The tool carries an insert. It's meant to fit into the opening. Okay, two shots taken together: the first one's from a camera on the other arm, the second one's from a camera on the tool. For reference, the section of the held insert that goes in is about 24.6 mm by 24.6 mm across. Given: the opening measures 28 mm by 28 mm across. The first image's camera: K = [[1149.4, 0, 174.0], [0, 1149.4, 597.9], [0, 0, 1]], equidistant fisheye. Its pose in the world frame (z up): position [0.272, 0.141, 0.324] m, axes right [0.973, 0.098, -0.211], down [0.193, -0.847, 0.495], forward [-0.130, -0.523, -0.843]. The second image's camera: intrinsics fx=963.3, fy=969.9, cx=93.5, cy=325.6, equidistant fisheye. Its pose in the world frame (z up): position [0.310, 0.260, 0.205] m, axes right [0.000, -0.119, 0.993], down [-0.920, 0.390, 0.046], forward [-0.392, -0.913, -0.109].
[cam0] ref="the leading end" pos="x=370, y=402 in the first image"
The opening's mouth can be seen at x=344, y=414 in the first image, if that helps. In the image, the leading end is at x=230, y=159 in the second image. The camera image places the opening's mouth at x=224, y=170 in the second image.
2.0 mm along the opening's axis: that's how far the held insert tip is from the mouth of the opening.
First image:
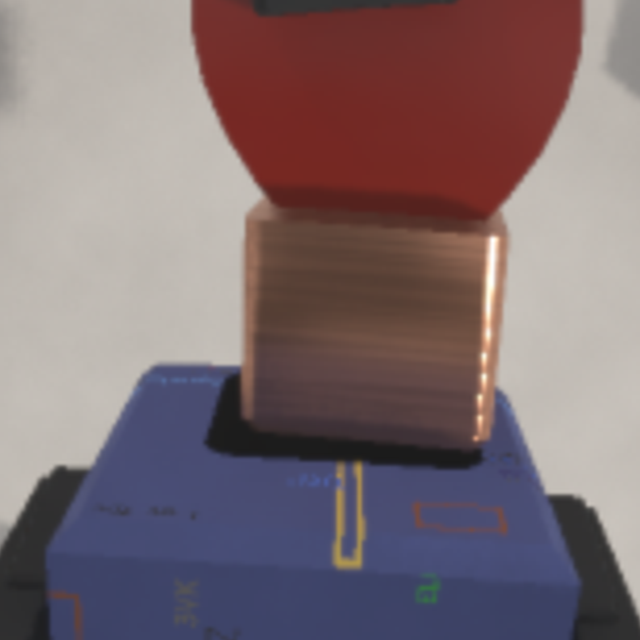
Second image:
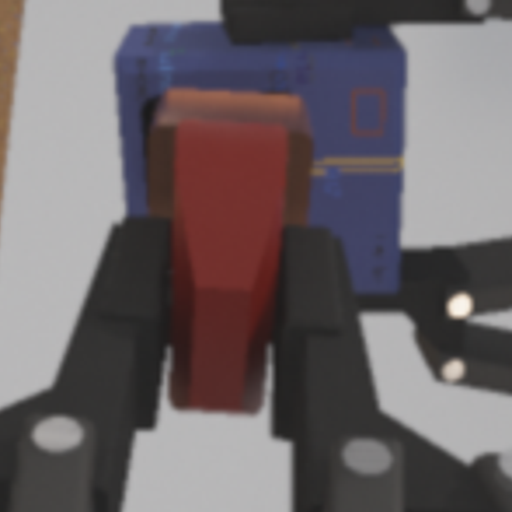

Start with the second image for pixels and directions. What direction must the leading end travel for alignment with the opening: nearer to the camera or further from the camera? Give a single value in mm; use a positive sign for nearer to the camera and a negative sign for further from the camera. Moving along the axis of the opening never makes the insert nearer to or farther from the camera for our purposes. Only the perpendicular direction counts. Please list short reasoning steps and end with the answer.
The second image: leading end at x=230, y=159, opening at x=224, y=170
The first image: leading end at x=370, y=402, opening at x=344, y=414
Let g be the gap along the axis, d the offset away from the second image's camera, and s the offset to the right in the second image
s ≈ 1.0 mm
In the second image it looks -2.0 mm out along the axis: 0.34 g + 0.94 d - 0.01 s = -2.0
In the first image it looks 1.5 mm out along the axis: 0.94 g + 0.02 d - 0.33 s = 1.5
Solving: g = 2.0 mm, d = -2.8 mm
Answer: -2.8

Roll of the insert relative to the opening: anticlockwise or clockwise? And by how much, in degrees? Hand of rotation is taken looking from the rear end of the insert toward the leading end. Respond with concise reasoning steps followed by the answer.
Across its leading end, its midline runs from x=163, y=155 to x=298, y=163
Matched to the opening, that would run from x=163, y=161 to x=298, y=158
So it's rolled about 5° clockwise
Answer: Clockwise, 5°

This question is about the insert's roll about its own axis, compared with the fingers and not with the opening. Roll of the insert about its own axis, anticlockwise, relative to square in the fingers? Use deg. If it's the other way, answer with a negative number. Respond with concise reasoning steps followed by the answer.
Across its leading end, its midline runs from x=163, y=155 to x=298, y=163
Square in the fingers, that would run from x=163, y=155 to x=298, y=163
So it's rolled about 0°
Answer: 0
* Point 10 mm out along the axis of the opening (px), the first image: x=349, y=325
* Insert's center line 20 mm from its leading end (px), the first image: x=381, y=216
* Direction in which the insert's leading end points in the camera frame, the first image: [0.00, 0.88, 0.48]
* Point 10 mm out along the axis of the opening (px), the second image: x=222, y=191
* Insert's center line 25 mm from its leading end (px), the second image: x=227, y=215
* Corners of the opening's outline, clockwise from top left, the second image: x=139, y=95, x=303, y=91, x=304, y=243, x=149, y=245
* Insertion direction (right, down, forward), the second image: [0.15, -0.49, 0.86]
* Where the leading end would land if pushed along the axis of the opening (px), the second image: x=231, y=155
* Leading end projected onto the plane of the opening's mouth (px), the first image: x=369, y=420
